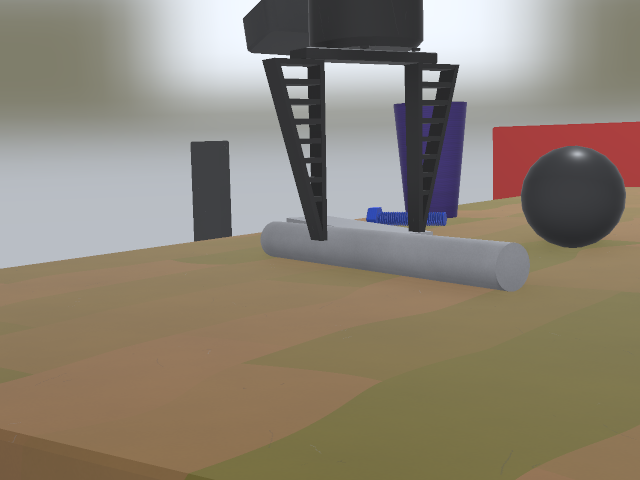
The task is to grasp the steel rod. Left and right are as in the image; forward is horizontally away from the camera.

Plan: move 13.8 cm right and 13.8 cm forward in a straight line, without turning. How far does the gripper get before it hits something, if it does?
About 2.7 cm
